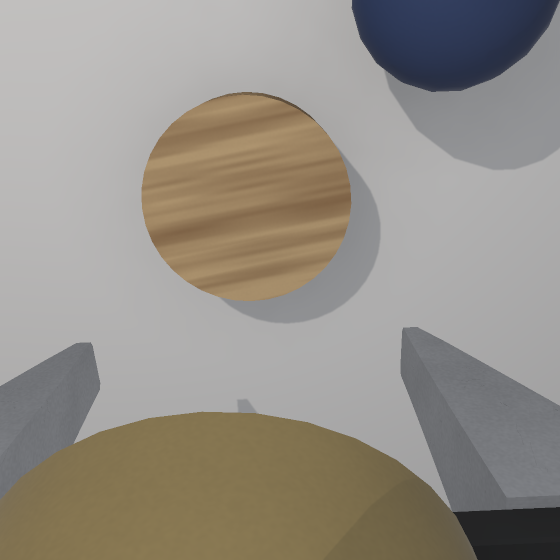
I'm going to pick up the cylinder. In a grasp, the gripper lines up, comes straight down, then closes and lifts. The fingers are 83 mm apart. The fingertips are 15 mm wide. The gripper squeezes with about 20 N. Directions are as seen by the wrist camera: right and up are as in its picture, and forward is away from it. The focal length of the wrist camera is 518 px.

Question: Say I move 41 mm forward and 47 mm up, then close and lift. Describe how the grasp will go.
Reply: It's held firmly, and lifts cleanly.

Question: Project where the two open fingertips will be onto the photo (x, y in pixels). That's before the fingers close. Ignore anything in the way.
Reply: [136, 212] and [372, 201]

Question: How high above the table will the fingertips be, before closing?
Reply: 10 mm

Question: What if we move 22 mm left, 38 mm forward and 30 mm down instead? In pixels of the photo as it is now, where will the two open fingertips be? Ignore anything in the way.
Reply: [72, 433] and [313, 422]

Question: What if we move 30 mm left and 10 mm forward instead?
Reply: [4, 358] and [288, 345]

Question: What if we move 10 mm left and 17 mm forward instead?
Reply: [83, 355] and [354, 342]
